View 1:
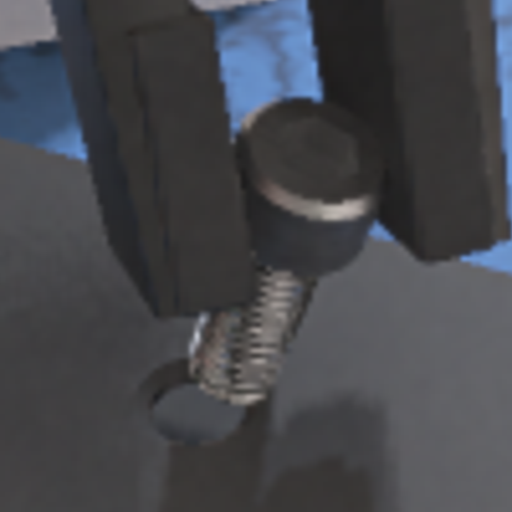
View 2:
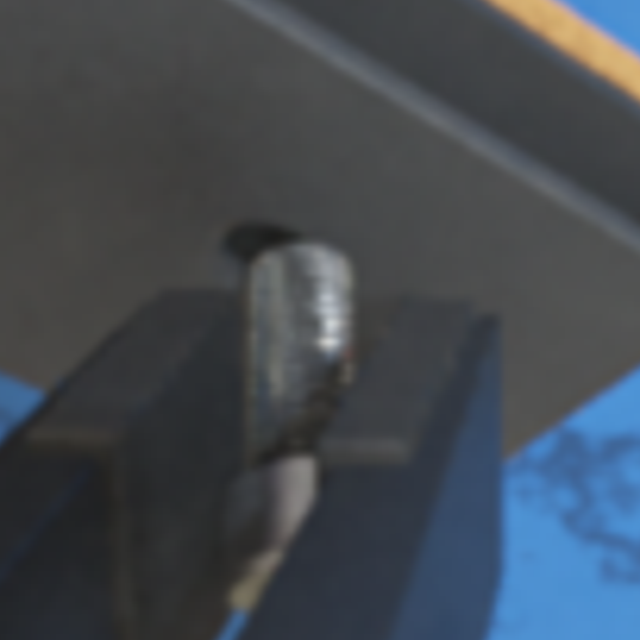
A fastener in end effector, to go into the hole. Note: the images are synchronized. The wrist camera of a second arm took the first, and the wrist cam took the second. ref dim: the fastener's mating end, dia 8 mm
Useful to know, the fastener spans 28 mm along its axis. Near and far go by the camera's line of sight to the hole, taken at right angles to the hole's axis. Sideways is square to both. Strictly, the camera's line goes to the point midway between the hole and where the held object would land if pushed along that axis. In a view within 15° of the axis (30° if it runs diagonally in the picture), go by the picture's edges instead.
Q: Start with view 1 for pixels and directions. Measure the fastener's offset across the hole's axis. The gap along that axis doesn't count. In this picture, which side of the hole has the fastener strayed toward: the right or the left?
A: It has strayed toward the right.
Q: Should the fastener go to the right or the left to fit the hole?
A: It should go to the left.
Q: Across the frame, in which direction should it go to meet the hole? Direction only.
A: left
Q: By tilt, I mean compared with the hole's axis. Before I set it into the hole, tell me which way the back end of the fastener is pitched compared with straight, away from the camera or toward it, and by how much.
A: Toward the camera by 9°
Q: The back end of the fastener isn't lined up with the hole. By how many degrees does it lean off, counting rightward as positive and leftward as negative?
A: +17°
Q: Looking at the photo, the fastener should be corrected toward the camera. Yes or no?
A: Yes
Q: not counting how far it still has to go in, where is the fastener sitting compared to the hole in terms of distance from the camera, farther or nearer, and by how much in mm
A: farther, 2.1 mm
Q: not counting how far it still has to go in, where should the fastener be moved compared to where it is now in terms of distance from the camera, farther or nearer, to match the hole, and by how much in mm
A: nearer, 2.1 mm
